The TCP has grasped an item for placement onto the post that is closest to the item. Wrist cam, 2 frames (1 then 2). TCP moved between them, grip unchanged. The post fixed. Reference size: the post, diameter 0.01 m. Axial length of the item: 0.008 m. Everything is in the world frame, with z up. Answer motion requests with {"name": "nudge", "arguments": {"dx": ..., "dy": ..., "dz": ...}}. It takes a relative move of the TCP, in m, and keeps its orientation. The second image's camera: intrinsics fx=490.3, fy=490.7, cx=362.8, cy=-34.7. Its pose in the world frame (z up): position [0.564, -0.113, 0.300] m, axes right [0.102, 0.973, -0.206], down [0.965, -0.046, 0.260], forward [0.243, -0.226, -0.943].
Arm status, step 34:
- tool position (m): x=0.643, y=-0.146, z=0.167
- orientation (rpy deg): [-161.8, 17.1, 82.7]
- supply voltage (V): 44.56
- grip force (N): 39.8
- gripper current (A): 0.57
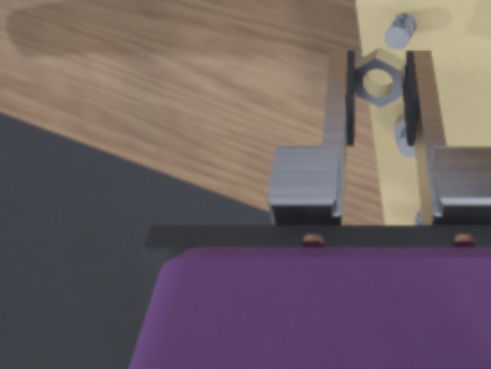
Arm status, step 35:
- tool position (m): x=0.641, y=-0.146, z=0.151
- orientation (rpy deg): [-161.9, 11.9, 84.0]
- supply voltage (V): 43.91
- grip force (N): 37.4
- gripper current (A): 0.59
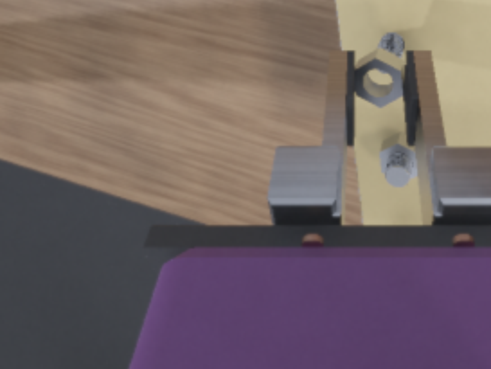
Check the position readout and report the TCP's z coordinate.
0.151 m
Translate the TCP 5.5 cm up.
{"name": "nudge", "arguments": {"dx": 0.000, "dy": 0.000, "dz": 0.055}}
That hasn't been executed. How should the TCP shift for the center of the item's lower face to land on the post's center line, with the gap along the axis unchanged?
{"name": "nudge", "arguments": {"dx": 0.000, "dy": 0.000, "dz": 0.000}}
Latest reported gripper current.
0.59 A
